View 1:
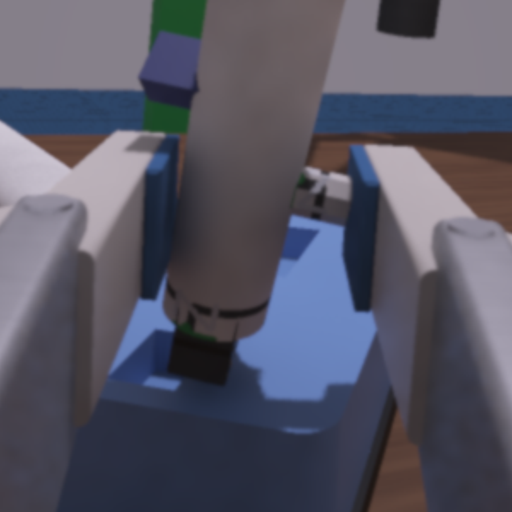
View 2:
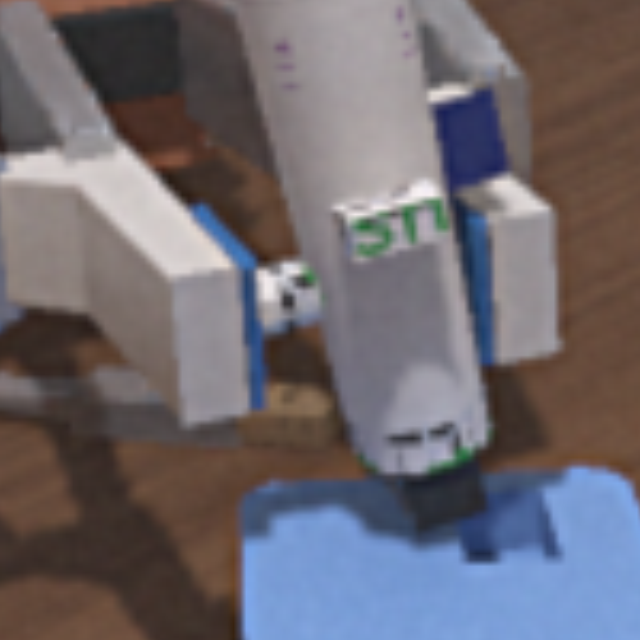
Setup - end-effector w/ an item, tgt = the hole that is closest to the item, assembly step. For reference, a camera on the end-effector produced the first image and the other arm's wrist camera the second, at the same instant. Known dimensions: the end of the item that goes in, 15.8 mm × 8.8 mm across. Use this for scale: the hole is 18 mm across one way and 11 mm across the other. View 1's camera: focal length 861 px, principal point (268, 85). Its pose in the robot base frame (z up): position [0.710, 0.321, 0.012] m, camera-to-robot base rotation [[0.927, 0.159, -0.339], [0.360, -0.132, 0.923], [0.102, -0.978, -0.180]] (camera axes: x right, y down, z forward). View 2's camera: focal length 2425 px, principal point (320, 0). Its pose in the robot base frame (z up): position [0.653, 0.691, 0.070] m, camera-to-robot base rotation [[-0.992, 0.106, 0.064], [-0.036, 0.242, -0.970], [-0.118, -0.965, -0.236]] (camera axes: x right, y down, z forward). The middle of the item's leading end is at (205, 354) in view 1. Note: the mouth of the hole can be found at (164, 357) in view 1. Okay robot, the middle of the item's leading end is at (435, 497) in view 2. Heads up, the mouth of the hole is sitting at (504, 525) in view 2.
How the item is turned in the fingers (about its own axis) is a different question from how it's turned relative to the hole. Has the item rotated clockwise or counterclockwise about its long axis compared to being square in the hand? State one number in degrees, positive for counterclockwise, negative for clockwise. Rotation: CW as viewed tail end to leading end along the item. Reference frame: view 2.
-6

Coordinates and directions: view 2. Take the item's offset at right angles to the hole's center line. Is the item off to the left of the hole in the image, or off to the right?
It's off to the left.

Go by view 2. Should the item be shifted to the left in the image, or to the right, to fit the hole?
It should be shifted to the right.

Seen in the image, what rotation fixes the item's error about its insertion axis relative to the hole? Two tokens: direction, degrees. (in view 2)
clockwise 10

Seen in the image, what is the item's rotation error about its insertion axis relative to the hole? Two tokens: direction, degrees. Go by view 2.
anticlockwise 10

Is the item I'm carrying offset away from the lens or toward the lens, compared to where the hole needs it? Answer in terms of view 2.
It's offset away from the lens.

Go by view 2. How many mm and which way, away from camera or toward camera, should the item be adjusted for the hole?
1 mm toward the camera.

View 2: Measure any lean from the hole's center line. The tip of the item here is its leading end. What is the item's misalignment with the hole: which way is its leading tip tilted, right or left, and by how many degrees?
Right, 11 degrees

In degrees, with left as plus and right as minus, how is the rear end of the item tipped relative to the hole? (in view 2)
+11°

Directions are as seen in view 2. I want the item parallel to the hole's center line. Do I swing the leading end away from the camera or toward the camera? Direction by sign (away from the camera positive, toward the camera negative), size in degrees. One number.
-1

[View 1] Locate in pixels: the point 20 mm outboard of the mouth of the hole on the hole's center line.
(163, 235)

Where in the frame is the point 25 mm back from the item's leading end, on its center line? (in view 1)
(235, 201)

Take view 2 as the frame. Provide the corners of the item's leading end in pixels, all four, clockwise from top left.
(385, 483), (451, 463), (487, 512), (417, 533)

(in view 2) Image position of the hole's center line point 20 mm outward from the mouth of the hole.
(502, 362)

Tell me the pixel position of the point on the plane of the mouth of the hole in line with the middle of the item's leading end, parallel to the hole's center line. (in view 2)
(435, 519)

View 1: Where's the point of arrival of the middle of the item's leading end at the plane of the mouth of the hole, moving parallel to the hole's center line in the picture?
(205, 371)

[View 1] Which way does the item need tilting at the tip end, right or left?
Right

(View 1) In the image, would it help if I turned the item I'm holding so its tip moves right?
Yes
